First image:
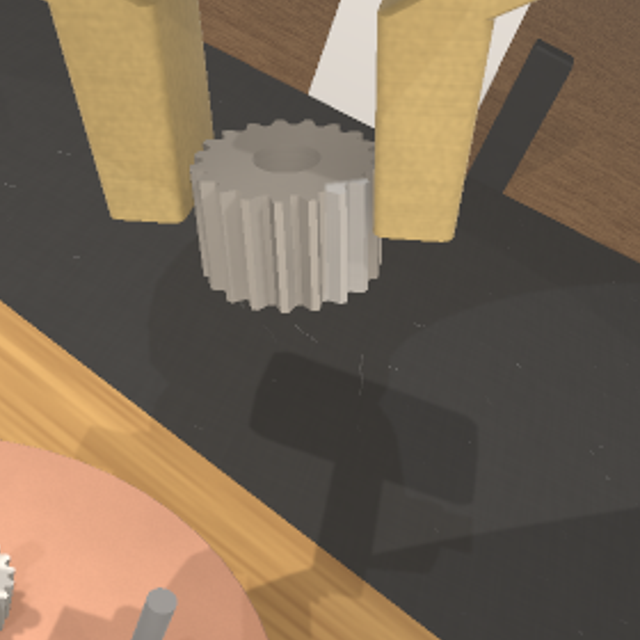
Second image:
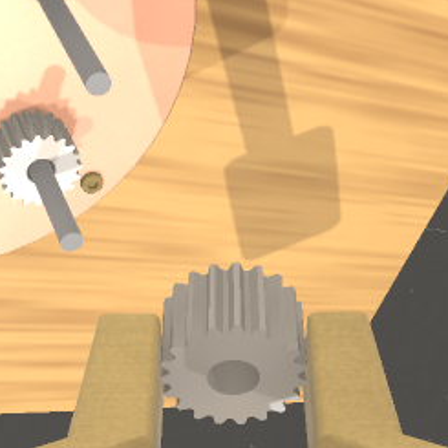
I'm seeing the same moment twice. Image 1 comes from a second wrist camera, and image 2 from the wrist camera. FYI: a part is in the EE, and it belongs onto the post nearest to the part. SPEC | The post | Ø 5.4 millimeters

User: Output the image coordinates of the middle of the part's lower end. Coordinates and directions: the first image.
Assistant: (292, 264)
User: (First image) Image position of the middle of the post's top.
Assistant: (162, 600)
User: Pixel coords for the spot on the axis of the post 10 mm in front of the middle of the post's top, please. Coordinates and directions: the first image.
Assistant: (174, 568)
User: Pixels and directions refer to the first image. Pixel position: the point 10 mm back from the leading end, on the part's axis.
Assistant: (288, 182)
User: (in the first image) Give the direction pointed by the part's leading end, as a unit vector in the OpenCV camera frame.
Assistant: [0.01, 0.70, 0.71]
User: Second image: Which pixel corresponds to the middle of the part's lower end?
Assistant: (232, 314)
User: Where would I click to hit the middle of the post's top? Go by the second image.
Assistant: (98, 84)
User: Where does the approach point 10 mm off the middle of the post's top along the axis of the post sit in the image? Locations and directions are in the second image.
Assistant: (113, 109)
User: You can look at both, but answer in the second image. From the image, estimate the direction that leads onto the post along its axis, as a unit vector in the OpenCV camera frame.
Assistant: [-0.39, -0.64, 0.66]
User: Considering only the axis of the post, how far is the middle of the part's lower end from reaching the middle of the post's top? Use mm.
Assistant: 72 mm
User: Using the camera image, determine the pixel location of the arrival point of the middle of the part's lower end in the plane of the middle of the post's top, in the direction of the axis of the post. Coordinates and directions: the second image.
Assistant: (97, 80)
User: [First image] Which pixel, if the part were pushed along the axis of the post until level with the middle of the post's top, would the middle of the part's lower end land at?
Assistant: (163, 596)
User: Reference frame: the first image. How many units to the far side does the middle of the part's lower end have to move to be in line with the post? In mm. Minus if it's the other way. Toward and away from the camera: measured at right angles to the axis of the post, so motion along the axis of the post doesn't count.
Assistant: -1
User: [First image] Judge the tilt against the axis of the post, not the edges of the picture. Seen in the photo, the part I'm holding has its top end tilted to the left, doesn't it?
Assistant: Yes
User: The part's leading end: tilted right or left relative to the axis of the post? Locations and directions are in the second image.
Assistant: Right
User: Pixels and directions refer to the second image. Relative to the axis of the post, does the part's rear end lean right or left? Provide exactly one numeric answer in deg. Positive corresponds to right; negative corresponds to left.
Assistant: -20
